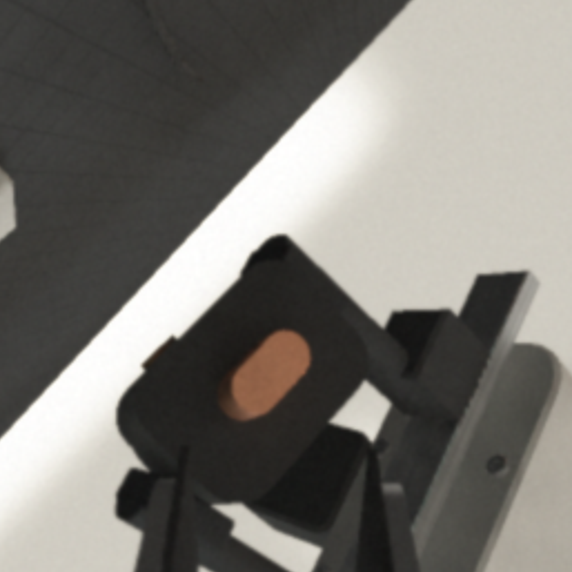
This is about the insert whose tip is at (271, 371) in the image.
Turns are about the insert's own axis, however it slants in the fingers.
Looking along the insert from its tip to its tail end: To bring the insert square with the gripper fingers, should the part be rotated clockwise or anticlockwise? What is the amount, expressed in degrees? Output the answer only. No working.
Anticlockwise, 15°
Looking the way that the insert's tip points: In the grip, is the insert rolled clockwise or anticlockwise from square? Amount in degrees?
Anticlockwise, 15°
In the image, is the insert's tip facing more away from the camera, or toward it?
Toward
